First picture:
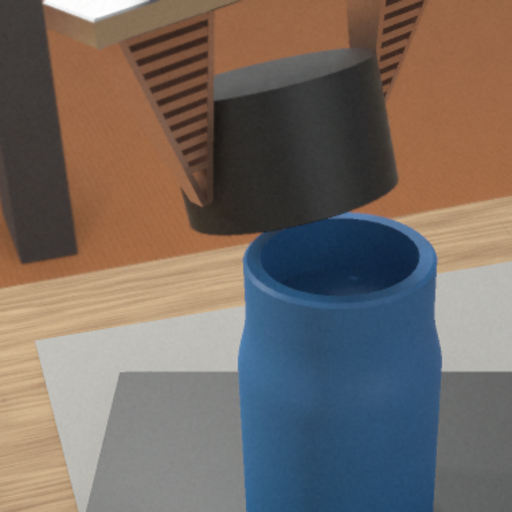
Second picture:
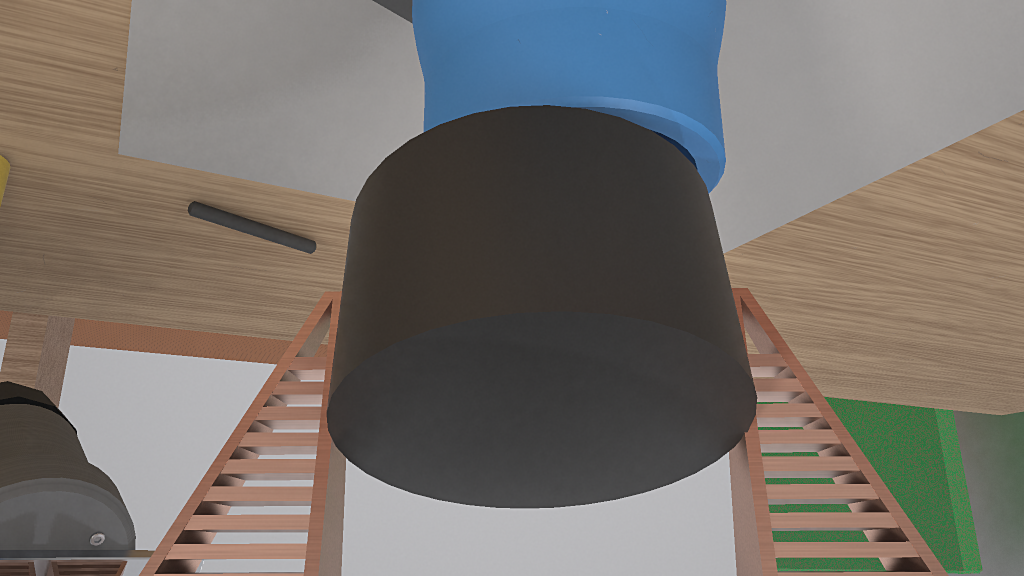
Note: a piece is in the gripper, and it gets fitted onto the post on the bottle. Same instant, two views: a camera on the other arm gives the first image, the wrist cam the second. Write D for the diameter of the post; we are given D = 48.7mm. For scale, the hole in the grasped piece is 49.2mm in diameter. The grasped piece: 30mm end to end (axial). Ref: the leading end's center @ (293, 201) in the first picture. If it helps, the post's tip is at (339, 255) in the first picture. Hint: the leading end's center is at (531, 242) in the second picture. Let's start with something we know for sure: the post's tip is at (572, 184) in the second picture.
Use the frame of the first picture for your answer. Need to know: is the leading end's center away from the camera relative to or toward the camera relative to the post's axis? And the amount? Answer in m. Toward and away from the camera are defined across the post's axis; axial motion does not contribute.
Away, 0.002 m
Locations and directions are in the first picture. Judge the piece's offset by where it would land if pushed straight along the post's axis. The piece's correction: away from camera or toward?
Toward the camera.
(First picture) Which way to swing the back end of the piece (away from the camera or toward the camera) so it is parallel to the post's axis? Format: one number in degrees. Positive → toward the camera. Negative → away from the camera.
+14
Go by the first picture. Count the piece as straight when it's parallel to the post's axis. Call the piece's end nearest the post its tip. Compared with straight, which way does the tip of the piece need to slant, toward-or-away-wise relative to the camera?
Away from the camera
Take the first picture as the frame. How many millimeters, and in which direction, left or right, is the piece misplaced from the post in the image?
11 mm, left
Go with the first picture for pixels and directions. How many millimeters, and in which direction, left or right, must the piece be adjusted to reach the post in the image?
11 mm, right
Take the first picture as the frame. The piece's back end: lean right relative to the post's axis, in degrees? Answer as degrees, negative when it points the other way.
-11
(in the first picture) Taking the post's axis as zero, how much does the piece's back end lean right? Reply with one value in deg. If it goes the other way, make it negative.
-11
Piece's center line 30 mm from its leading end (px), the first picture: (267, 76)
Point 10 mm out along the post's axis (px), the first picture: (339, 218)
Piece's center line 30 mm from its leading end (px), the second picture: (541, 429)
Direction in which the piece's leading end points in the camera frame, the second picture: [-0.02, -0.81, 0.59]
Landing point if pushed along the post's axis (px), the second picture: (530, 158)
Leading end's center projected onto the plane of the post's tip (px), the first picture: (294, 252)
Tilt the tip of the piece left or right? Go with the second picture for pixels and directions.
Right
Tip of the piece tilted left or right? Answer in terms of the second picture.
Left
